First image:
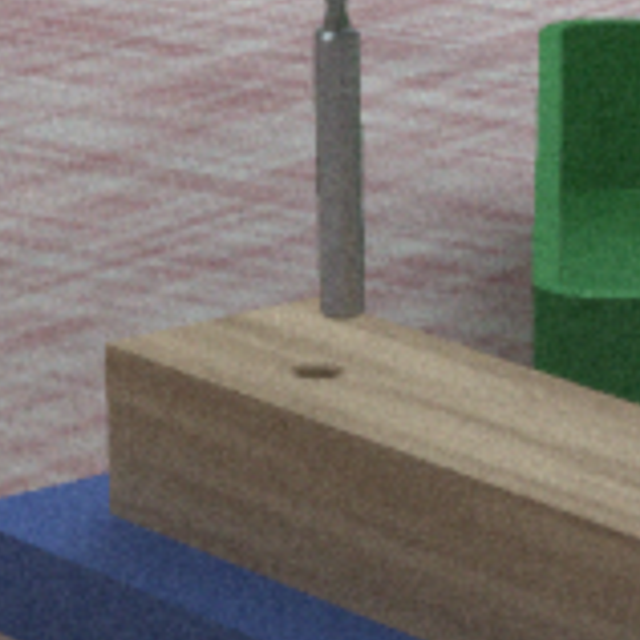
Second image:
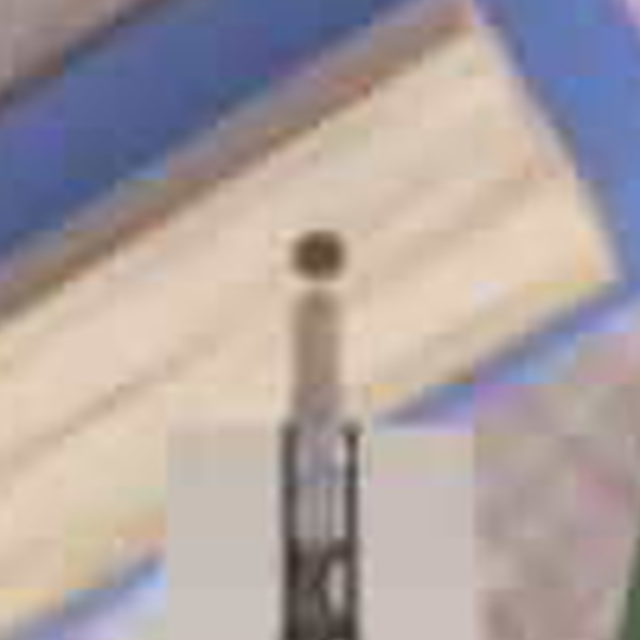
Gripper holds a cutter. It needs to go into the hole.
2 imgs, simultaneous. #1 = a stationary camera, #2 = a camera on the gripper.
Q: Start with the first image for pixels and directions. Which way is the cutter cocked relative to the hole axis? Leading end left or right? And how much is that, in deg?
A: 0 deg
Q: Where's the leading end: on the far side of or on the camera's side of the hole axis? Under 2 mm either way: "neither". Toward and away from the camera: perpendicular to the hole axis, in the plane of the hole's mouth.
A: neither
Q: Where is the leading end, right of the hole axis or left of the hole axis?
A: Right
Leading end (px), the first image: [342, 314]
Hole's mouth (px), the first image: [318, 371]
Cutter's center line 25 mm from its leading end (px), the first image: [336, 32]
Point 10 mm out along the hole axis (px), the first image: [315, 260]
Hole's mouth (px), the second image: [317, 257]
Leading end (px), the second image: [317, 310]
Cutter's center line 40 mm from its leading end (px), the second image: [316, 568]
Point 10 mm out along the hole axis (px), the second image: [320, 309]
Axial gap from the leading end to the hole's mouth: 5 mm
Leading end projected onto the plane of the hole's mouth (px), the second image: [315, 283]
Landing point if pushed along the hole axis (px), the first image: [343, 370]
